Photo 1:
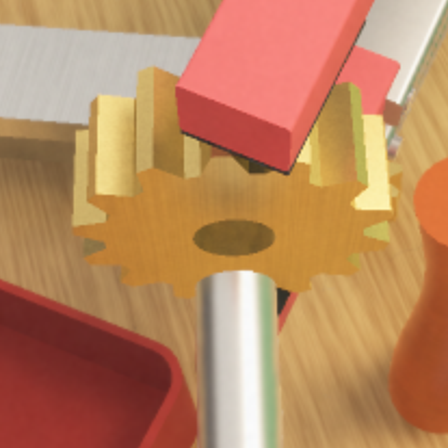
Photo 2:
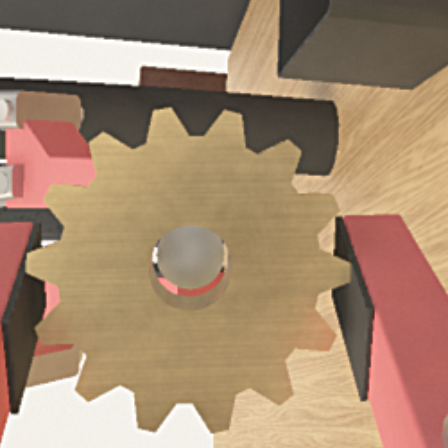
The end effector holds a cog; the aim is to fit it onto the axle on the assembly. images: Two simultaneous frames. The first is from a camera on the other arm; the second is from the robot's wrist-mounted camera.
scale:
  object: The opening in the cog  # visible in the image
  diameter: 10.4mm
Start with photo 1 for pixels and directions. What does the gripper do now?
It's lined up and straight, so guide it straight on.
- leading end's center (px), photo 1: (234, 238)
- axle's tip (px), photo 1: (235, 287)
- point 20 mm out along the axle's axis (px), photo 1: (231, 147)
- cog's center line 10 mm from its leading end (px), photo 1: (232, 169)
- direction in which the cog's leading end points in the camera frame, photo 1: [0.04, 0.92, -0.38]
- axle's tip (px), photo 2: (190, 254)
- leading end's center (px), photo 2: (190, 258)
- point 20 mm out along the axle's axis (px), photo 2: (190, 267)
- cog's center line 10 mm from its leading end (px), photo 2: (190, 265)
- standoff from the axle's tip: 7 mm
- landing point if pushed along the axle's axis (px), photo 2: (190, 254)
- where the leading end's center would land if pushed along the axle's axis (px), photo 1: (235, 287)
